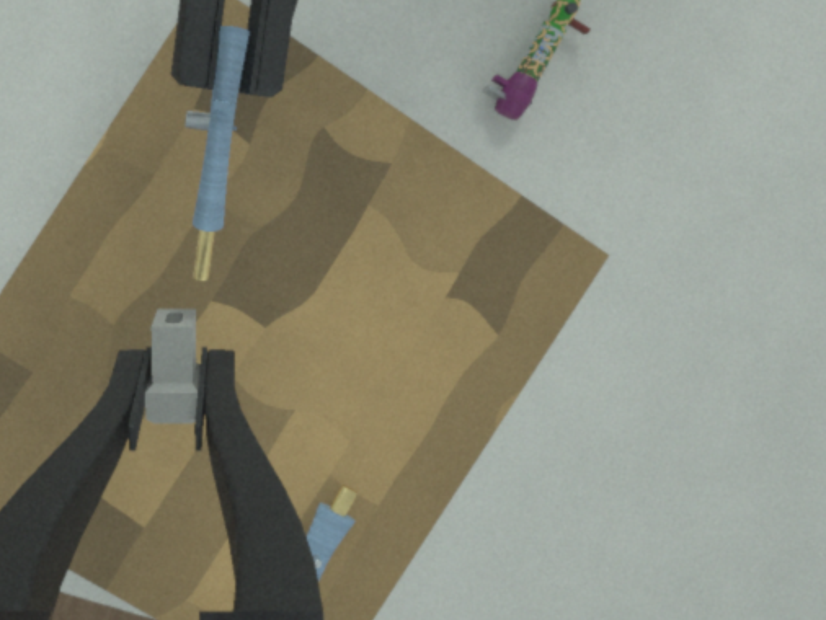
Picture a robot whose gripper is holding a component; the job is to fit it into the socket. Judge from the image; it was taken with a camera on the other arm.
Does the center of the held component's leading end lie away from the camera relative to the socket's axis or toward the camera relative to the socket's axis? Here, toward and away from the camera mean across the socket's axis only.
Toward
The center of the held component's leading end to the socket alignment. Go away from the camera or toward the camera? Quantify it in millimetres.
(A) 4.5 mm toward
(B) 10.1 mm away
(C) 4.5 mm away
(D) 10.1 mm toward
C
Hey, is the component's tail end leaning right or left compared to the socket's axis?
Right
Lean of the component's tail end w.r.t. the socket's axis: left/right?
Right
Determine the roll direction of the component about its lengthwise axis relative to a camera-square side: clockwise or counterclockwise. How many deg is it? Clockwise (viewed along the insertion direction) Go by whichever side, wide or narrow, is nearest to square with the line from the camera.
Clockwise, 2°
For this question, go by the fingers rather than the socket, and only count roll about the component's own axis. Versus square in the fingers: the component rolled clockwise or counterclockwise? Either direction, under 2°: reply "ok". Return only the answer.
Clockwise
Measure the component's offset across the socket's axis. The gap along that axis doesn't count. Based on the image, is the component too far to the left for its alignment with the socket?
No
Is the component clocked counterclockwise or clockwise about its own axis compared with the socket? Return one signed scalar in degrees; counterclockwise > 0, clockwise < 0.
-1
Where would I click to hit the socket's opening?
(174, 317)
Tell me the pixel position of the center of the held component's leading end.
(201, 276)
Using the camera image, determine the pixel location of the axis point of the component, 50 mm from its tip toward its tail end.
(229, 61)
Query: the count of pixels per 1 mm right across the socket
4.2
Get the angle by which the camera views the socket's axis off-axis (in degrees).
73°
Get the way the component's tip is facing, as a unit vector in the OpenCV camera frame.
[-0.13, 0.98, 0.14]
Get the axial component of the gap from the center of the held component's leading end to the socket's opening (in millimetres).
11.4 mm
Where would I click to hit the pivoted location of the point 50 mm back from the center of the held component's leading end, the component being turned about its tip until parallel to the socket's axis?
(199, 59)
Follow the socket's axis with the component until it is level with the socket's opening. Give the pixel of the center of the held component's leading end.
(201, 322)
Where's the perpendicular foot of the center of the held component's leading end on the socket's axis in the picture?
(173, 271)
